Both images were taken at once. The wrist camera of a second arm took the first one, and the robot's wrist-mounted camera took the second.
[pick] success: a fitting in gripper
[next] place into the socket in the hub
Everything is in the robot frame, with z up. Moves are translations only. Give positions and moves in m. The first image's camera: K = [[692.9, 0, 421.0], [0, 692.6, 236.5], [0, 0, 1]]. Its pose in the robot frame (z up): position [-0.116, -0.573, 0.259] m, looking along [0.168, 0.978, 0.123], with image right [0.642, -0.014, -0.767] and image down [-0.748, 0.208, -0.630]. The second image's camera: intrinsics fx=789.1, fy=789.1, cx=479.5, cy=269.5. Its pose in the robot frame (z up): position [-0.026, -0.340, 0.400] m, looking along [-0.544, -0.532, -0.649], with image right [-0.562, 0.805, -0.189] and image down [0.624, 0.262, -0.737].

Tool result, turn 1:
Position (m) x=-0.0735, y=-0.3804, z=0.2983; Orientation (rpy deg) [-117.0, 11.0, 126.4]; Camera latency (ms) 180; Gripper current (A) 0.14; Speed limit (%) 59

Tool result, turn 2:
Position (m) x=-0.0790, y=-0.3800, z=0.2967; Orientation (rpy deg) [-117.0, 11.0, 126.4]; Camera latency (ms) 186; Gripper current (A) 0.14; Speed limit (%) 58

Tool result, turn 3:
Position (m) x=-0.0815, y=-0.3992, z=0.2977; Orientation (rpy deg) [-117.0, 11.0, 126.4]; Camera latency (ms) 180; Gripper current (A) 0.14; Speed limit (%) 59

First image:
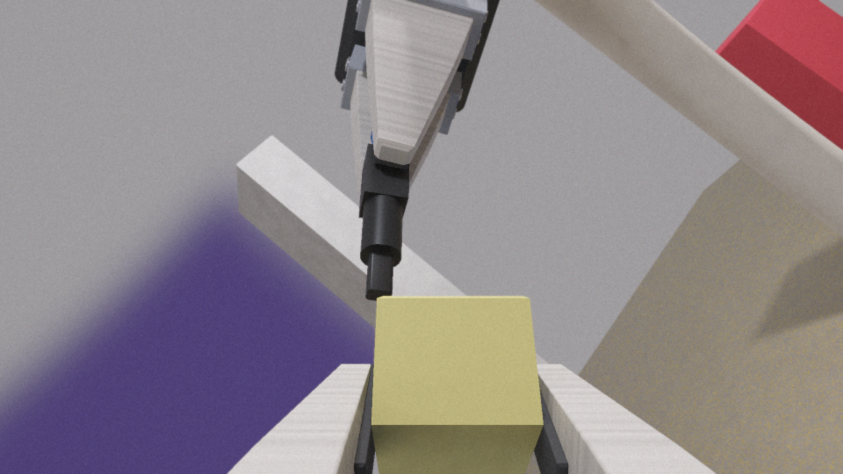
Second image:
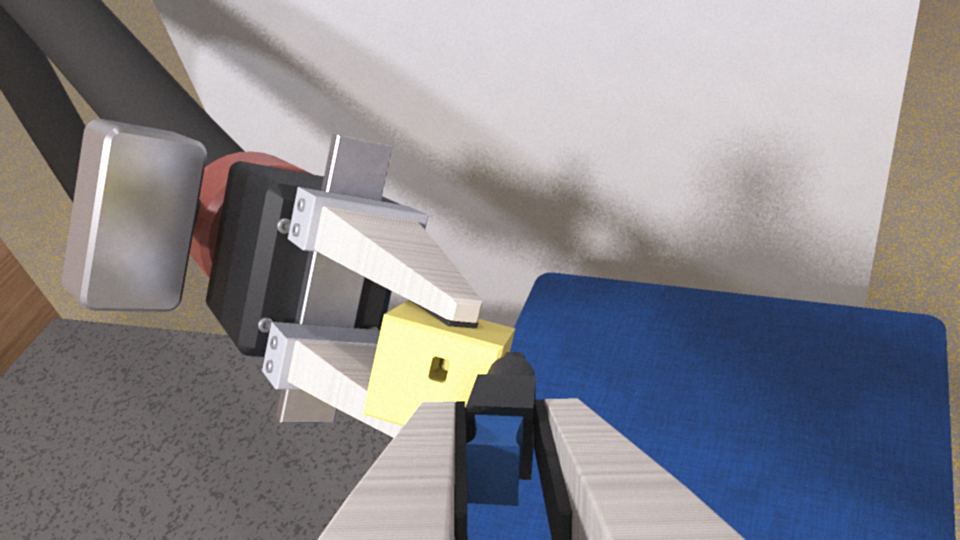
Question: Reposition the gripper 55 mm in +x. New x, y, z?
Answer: x=-0.0265, y=-0.3992, z=0.2977
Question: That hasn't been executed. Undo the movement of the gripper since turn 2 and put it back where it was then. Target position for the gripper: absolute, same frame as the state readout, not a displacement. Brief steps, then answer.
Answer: Now at x=-0.0815, y=-0.3992, z=0.2977
Move by x=0.0025, y=0.0192, z=-0.0010
x: -0.0815 + 0.0025 = -0.0790
y: -0.3992 + 0.0192 = -0.3800
z: 0.2977 - 0.0010 = 0.2967
Answer: x=-0.0790, y=-0.3800, z=0.2967
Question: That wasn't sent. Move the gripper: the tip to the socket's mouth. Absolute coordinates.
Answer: x=-0.0830, y=-0.4248, z=0.2819
